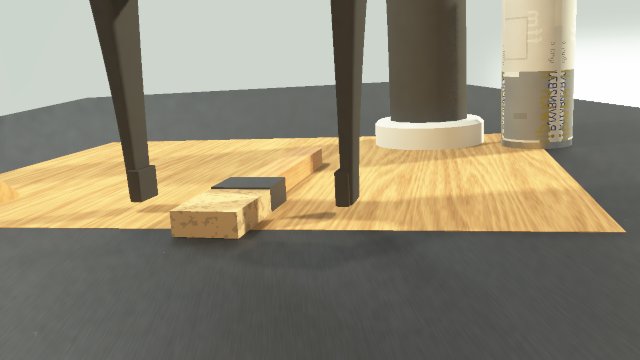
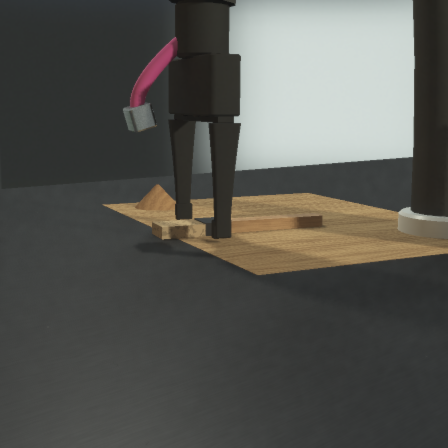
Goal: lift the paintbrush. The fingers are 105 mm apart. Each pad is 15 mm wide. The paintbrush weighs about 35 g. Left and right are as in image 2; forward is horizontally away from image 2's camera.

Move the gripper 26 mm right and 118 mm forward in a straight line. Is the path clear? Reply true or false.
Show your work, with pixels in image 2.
Path of the gripper's tip: (201, 227) to (226, 210)
Height above the table: 6 mm to 6 mm
After 45 mm, a finger hits the paintbrush at (222, 222).
Answer: false
